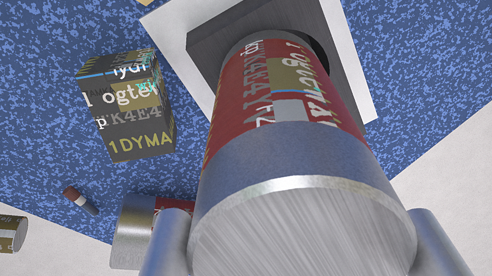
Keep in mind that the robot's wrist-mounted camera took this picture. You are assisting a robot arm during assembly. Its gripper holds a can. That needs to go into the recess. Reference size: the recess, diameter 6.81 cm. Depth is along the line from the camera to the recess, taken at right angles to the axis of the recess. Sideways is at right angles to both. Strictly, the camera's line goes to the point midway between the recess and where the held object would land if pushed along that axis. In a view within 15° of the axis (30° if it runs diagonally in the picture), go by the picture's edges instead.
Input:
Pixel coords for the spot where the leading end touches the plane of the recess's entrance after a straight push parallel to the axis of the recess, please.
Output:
(268, 76)
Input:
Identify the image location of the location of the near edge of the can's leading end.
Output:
(247, 38)
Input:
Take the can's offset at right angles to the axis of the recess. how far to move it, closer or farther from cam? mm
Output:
farther, 7 mm
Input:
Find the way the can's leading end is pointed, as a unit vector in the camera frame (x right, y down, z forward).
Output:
[0.00, -0.52, 0.85]
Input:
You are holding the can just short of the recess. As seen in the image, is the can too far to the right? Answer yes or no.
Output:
No
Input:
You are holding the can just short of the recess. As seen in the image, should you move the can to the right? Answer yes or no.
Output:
Yes
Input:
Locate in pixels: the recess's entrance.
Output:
(280, 80)
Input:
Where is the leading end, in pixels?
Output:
(270, 79)
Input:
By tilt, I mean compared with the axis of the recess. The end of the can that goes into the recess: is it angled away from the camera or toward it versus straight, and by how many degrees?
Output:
Away from the camera, 4°
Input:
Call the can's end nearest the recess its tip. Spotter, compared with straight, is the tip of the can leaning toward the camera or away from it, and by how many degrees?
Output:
Away from the camera, 4°
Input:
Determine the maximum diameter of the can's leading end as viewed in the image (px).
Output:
94 px
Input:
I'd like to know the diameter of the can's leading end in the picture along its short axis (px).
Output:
87 px
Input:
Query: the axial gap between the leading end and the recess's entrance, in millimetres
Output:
6 mm
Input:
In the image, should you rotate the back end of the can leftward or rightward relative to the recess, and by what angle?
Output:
Rightward, 7°
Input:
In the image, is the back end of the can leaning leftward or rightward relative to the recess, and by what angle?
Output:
Leftward, 7°
